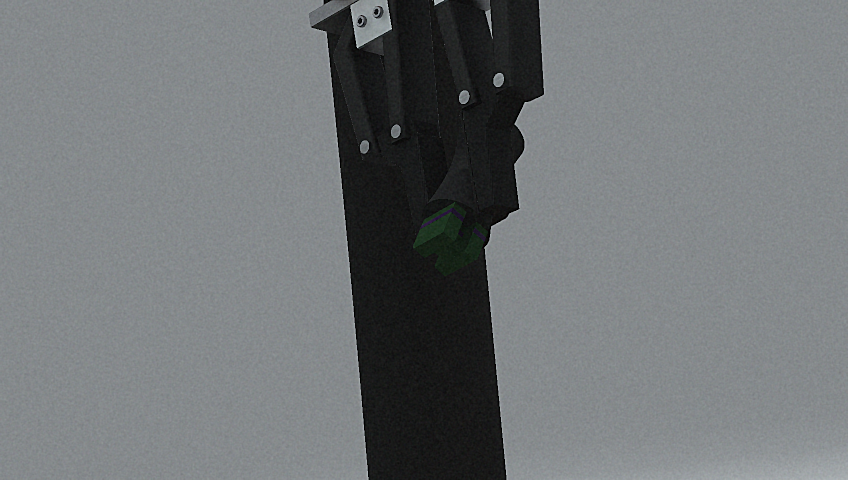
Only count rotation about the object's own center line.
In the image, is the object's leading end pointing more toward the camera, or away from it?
Toward
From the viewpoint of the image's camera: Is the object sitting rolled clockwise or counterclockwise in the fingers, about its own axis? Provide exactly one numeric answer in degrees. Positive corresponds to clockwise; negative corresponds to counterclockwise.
-5
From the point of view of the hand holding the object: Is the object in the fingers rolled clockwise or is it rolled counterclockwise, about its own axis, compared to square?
Clockwise
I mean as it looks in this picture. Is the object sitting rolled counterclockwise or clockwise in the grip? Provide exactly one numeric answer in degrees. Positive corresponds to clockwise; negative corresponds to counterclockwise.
-5
